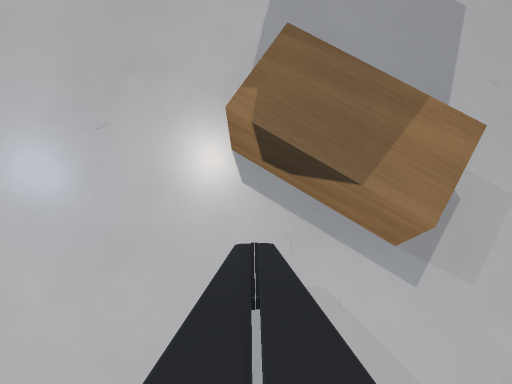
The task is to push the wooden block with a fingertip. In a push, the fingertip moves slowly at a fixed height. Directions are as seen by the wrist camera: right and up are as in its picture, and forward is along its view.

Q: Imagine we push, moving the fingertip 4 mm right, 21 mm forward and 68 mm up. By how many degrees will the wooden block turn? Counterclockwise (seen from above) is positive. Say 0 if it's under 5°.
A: -31

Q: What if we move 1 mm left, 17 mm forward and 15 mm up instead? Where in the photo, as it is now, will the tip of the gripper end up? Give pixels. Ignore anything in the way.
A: (252, 202)

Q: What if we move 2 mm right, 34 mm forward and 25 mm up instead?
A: (258, 179)
